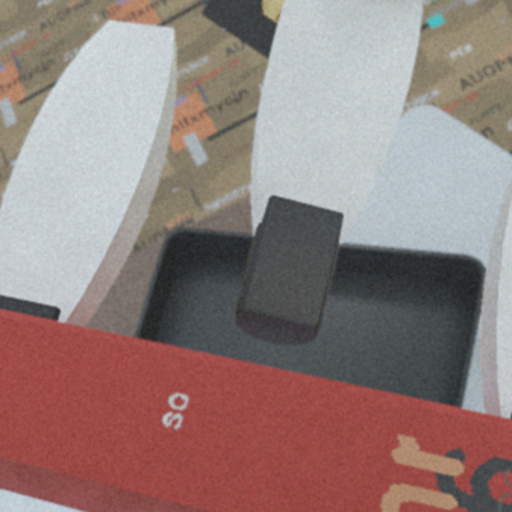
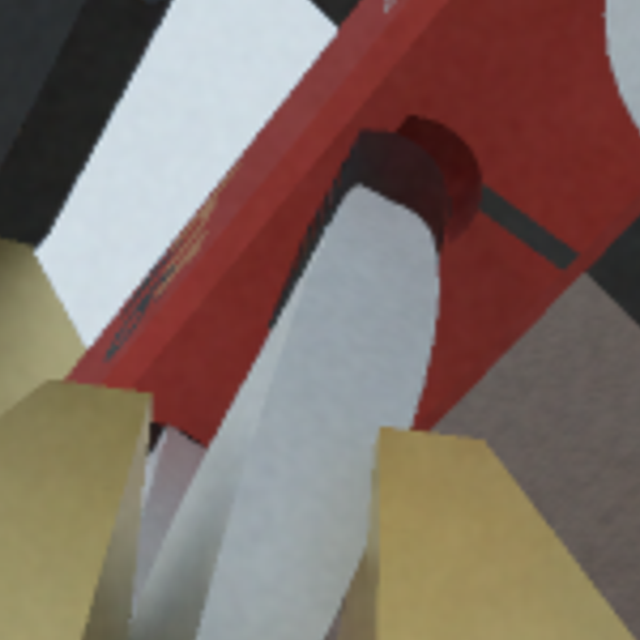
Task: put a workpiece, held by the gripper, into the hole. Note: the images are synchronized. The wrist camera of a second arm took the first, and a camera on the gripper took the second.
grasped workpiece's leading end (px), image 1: (275, 327)
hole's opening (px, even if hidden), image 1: (265, 388)
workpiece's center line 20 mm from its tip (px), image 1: (314, 165)
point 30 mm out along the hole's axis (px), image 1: (327, 164)
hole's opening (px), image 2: (404, 188)
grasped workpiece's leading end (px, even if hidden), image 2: (371, 202)
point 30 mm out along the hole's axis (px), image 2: (373, 442)
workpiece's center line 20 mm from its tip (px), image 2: (325, 342)
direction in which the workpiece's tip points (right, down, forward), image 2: [0.21, -0.49, 0.84]
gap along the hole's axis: 6.0 mm
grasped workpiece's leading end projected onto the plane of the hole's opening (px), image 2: (377, 161)
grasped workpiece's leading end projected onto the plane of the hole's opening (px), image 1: (261, 377)
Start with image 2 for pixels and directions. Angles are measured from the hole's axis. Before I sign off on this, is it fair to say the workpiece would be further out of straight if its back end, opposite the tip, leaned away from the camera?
No
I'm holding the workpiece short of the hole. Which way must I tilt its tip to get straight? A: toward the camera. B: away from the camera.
A
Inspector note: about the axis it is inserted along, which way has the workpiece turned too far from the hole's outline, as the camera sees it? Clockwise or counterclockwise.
counterclockwise
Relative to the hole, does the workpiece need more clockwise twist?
Yes.
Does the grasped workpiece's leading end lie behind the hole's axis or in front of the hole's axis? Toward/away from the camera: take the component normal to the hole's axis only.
in front
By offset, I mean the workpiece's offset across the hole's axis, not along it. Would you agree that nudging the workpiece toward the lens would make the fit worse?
Yes
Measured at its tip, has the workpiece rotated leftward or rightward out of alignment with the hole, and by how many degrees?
Rightward, 3°
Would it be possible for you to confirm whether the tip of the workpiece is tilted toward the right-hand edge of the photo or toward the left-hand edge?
It is tilted toward the right-hand edge.
